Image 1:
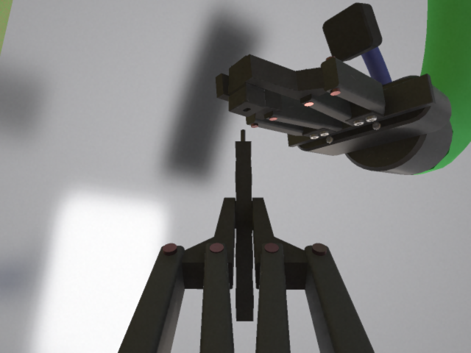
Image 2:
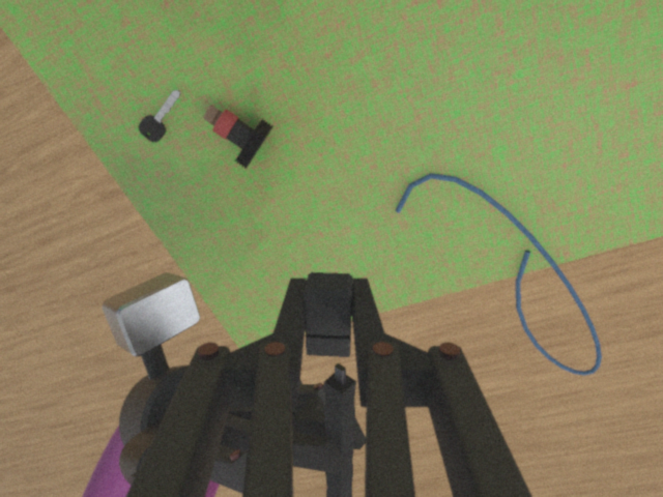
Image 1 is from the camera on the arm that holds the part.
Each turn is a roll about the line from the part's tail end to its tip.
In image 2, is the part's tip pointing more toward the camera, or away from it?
toward
